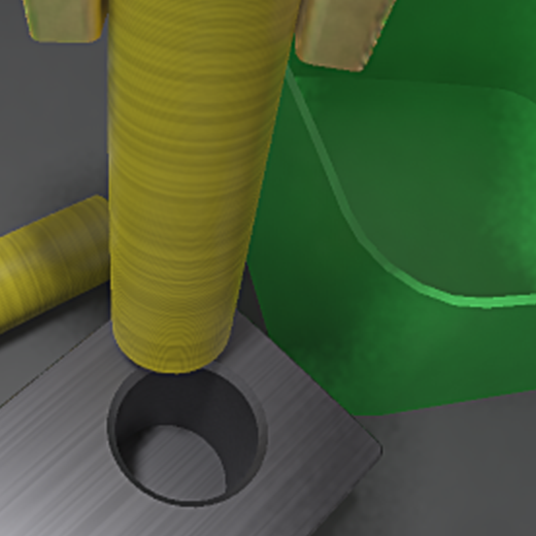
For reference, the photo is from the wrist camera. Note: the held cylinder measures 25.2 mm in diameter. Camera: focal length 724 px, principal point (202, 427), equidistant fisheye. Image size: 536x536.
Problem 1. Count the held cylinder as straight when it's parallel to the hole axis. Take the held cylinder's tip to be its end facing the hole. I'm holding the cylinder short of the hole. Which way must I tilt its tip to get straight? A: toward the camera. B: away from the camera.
B
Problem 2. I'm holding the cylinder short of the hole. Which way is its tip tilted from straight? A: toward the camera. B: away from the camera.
A
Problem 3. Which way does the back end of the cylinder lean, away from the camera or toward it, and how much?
Away from the camera, 4 degrees.
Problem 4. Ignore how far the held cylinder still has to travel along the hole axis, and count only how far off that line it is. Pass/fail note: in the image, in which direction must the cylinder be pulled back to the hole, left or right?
Right
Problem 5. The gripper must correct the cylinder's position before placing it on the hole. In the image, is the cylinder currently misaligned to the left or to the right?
To the left
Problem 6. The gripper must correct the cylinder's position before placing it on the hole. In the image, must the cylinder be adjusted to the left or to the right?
To the right
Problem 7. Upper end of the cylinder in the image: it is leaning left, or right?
left
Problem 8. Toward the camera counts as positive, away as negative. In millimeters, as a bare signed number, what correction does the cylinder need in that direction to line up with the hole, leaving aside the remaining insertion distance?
20
